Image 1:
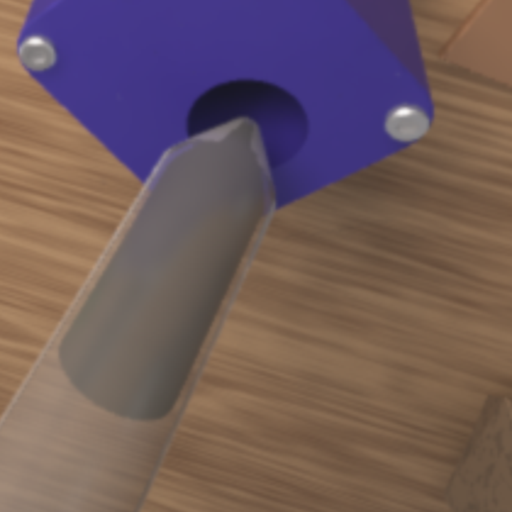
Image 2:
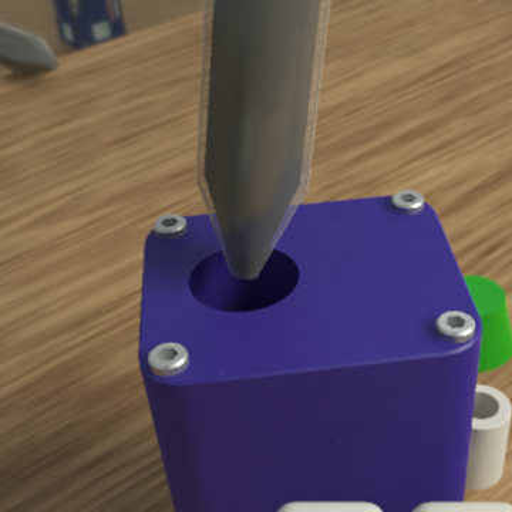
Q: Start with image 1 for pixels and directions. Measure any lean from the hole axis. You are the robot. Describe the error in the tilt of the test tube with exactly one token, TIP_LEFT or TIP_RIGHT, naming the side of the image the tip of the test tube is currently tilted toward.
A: TIP_RIGHT
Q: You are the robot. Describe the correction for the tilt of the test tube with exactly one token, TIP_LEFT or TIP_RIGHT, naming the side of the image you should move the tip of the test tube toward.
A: TIP_LEFT
